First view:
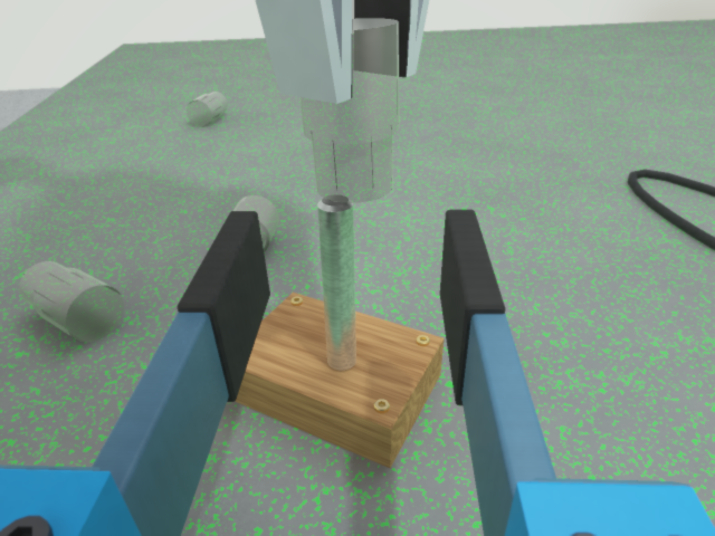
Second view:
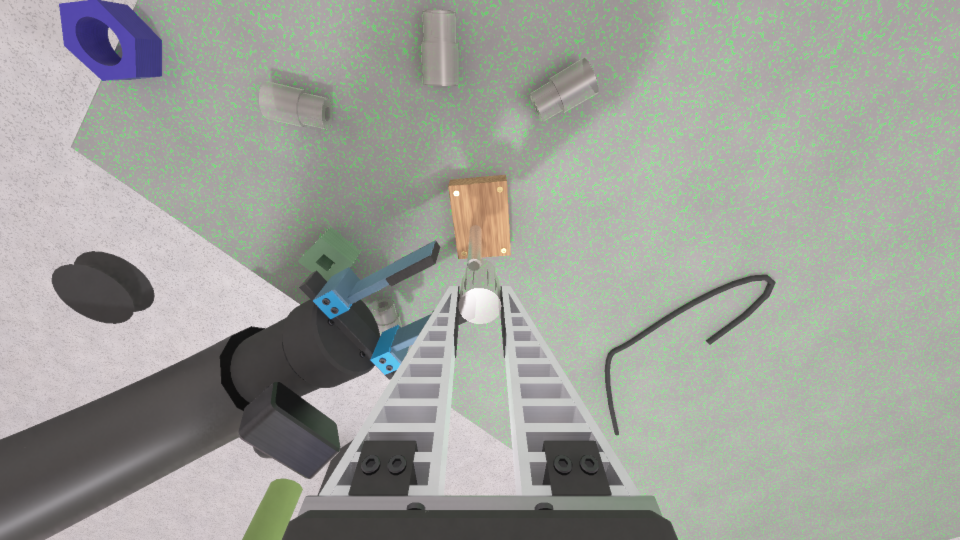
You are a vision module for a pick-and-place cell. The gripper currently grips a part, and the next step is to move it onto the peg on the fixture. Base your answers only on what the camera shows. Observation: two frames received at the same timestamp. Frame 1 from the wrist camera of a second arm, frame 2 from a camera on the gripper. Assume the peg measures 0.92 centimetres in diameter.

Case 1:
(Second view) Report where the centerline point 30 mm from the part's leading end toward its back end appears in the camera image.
[480, 298]
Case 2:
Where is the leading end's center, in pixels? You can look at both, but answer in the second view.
[480, 272]
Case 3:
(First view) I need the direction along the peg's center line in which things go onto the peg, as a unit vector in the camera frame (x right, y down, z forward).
[0.02, 0.85, 0.53]
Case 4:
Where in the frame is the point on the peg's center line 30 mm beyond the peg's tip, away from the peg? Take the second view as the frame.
[473, 292]
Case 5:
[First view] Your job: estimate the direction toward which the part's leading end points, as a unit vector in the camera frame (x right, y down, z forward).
[0.05, 0.85, 0.52]
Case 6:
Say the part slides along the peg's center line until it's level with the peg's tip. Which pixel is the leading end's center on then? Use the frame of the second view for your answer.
[480, 270]
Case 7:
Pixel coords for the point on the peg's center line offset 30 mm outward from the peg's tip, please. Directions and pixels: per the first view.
[330, 77]
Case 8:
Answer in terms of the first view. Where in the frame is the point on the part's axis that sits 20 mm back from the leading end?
[350, 108]
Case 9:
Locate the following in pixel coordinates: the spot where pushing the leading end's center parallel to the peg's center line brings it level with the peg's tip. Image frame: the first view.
[355, 197]
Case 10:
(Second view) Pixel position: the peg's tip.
[474, 265]
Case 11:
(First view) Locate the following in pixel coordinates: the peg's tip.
[335, 200]
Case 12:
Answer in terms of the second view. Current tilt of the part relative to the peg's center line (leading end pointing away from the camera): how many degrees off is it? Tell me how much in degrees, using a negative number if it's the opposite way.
2
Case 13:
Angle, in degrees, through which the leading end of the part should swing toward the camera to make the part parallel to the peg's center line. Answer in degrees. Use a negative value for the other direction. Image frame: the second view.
2
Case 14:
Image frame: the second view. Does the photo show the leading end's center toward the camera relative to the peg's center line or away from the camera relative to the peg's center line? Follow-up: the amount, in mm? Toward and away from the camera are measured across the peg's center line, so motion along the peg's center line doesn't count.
away, 3 mm
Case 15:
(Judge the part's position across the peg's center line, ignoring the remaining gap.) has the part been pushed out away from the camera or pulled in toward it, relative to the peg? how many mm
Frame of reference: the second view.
pushed out away from the camera, 3 mm
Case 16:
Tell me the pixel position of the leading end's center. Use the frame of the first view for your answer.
[355, 187]
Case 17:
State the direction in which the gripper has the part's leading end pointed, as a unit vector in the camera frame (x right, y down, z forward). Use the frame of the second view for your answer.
[0.02, -0.47, 0.88]
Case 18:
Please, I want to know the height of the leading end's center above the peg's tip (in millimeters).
3 mm
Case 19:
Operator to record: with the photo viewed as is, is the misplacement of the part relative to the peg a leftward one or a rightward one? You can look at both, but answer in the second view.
Rightward
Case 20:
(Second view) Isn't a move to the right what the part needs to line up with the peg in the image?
No
